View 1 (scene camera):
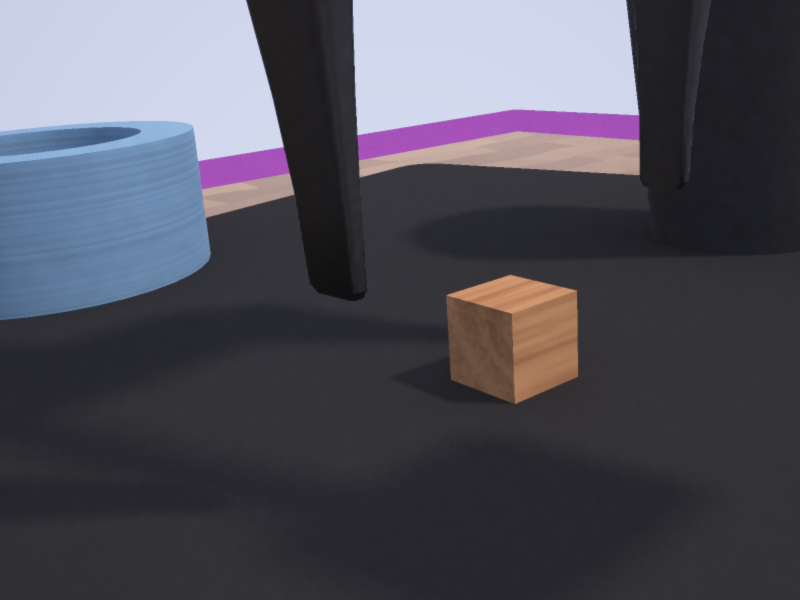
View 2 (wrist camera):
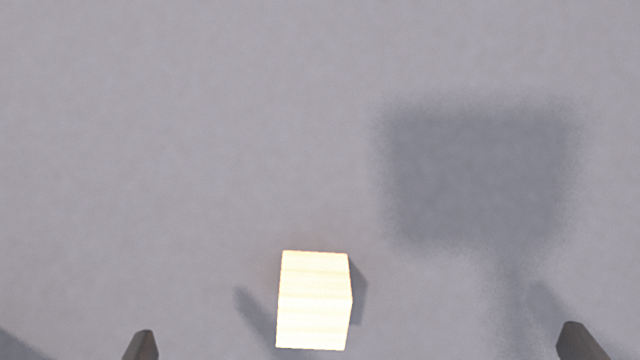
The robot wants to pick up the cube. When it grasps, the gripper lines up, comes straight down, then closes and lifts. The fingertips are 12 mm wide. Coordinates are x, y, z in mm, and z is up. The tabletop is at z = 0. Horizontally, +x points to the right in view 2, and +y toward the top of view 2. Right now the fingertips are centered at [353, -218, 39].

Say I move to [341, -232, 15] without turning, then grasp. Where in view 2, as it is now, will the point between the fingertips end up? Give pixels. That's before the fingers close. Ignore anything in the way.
[311, 308]

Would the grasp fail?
No
